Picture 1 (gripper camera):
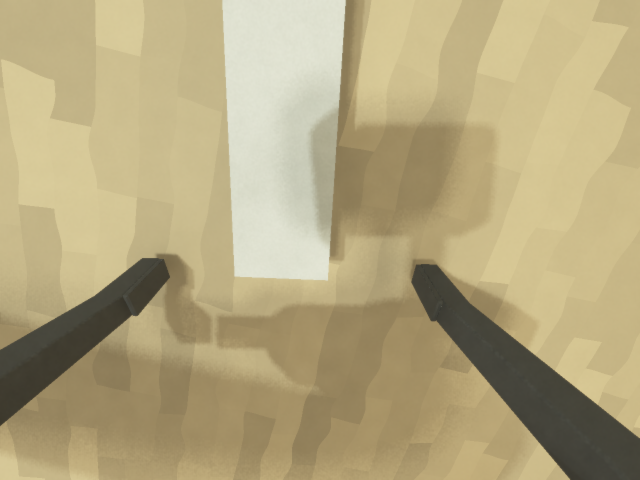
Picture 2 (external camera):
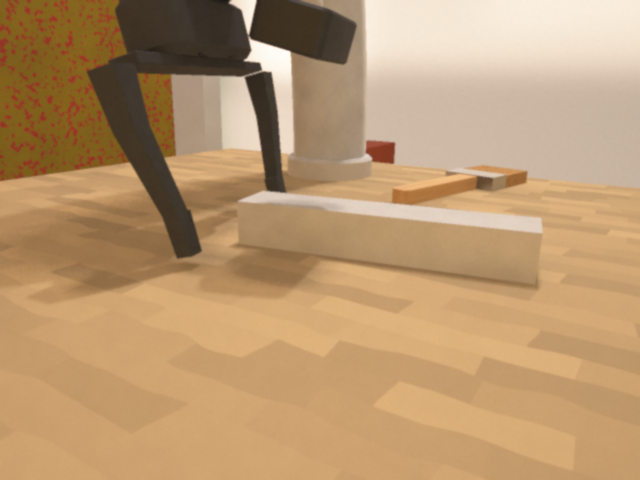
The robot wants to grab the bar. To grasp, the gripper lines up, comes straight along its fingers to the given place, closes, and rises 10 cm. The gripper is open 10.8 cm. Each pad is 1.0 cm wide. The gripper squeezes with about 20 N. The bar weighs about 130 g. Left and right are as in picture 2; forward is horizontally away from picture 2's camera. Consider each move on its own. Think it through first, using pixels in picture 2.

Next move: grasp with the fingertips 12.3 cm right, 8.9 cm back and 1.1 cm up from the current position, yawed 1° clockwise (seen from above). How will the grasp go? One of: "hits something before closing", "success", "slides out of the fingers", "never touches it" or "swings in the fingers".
Open fingertips: [472, 304] and [491, 230]
Their height above the table: 1.7 cm
Way in: a finger hits the bar at [479, 212].
Answer: hits something before closing

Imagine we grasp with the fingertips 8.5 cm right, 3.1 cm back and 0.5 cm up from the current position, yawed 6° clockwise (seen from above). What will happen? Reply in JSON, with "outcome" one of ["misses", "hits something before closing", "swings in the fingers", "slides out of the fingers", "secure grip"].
Open fingertips: [347, 264] and [412, 216]
Their height above the table: 1.1 cm
Way in: clear.
The fingers overlap it by 1.7 cm from their tips.
Width at the pads: 3.3 cm
Once gripped, the pads press on it about 5° from head-on.
Weight: about 130 g
Center of mass: [381, 231]
The pads can hold that.
Answer: {"outcome": "secure grip"}

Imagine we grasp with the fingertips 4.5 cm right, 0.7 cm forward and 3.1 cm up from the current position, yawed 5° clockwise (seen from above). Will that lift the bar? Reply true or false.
Open fingertips: [273, 192] and [347, 165]
Their height above the table: 3.7 cm
Way in: clear.
Between the pads: nothing. They close 1.0 cm short of it.
Answer: false

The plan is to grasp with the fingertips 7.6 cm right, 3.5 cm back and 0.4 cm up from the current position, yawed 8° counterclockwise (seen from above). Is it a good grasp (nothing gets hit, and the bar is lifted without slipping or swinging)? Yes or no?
Open fingertips: [356, 271] and [377, 216]
Their height above the table: 1.0 cm
Way in: clear.
The fingers overlap it by 1.8 cm from their tips.
Width at the pads: 3.4 cm
Once gripped, the pads press on it about 5° from head-on.
Weight: about 130 g
Center of mass: [381, 231]
The pads can hold that.
Answer: Yes
